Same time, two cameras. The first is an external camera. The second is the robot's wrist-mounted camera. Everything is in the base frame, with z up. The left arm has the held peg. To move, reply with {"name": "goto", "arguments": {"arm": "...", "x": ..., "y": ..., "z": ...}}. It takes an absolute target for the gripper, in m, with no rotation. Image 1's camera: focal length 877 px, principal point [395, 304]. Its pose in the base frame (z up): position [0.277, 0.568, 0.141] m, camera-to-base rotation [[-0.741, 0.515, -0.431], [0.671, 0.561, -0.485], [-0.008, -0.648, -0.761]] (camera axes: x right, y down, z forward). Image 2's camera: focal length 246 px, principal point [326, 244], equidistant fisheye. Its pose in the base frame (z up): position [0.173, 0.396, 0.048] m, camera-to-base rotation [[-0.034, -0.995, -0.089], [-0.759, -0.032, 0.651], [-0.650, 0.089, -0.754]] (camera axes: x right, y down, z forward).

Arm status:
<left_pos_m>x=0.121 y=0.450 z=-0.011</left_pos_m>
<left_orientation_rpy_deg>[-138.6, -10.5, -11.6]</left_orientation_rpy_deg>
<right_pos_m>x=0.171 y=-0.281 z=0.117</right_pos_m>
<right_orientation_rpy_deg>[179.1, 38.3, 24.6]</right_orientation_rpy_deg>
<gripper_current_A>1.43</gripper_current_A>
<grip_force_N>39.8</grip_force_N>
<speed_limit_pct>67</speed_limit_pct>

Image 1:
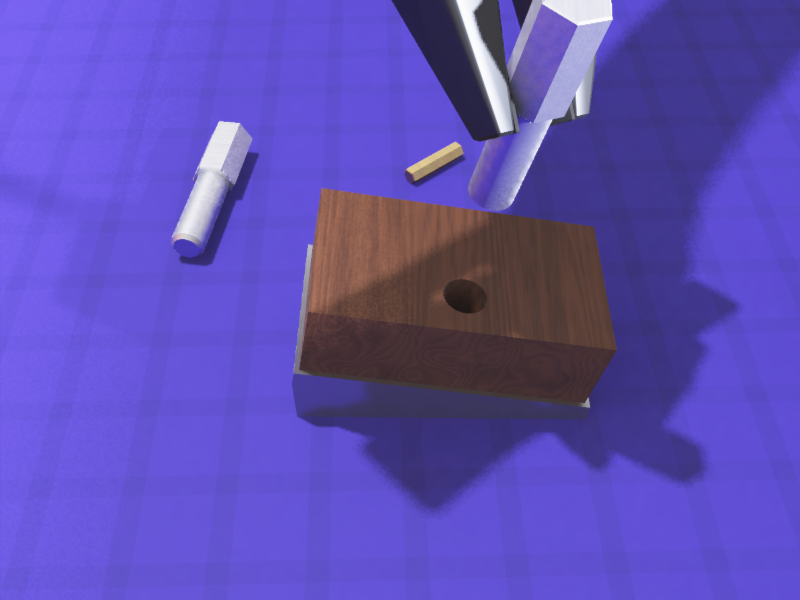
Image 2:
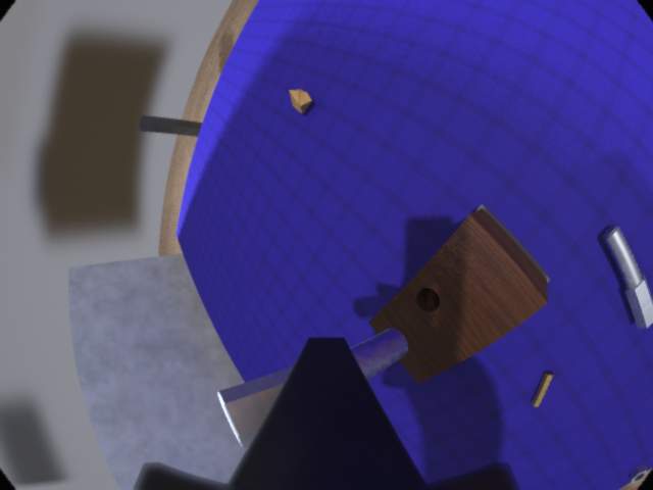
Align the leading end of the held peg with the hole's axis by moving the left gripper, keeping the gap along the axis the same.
{"name": "goto", "arguments": {"arm": "left", "x": 0.123, "y": 0.455, "z": -0.011}}
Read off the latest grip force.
39.8 N
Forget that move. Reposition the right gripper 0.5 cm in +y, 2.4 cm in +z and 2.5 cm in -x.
{"name": "goto", "arguments": {"arm": "right", "x": 0.146, "y": -0.276, "z": 0.141}}
